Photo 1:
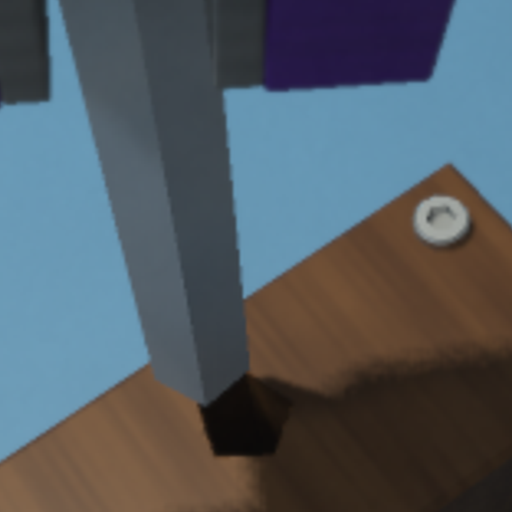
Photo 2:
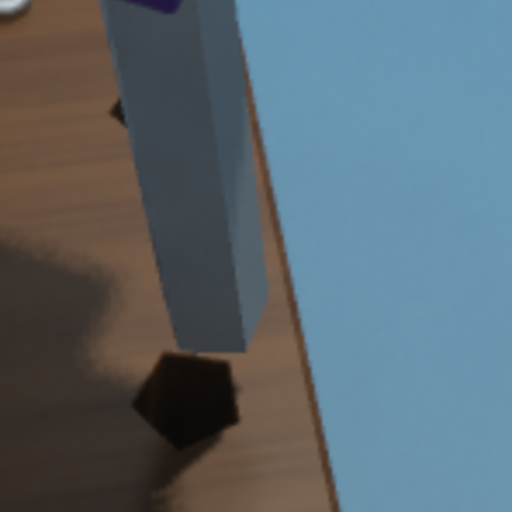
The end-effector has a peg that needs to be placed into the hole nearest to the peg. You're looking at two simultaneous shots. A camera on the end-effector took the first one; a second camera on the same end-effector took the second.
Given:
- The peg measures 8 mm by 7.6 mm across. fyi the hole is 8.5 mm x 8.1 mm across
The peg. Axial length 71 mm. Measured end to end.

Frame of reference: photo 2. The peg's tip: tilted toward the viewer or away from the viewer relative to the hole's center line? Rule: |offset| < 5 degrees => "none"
none
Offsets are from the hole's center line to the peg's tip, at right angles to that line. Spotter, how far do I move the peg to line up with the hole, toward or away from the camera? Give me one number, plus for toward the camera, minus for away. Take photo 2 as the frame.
+2.0 mm
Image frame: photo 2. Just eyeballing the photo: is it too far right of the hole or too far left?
It's too far right.
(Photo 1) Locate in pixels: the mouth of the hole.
[245, 416]
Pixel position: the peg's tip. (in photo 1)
[201, 362]
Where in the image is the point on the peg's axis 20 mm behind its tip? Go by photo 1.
[183, 260]
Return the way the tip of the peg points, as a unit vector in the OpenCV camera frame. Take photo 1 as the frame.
[0.04, 0.43, 0.90]
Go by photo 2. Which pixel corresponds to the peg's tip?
[215, 314]
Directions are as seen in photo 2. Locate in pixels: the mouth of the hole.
[188, 397]
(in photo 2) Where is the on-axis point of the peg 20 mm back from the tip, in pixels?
[190, 167]
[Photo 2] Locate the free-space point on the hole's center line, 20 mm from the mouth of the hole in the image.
[184, 265]
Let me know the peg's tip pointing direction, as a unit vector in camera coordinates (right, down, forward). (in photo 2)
[0.08, 0.61, 0.79]
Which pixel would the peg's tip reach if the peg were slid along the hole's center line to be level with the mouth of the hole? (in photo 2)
[215, 374]
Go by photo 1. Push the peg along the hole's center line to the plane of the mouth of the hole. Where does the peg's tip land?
[213, 407]
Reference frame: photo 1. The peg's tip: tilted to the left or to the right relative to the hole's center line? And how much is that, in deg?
2 degrees left
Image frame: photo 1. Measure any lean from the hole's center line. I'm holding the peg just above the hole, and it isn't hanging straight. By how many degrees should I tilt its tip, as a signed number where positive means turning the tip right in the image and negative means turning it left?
2°
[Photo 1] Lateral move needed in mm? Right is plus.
2.5 mm
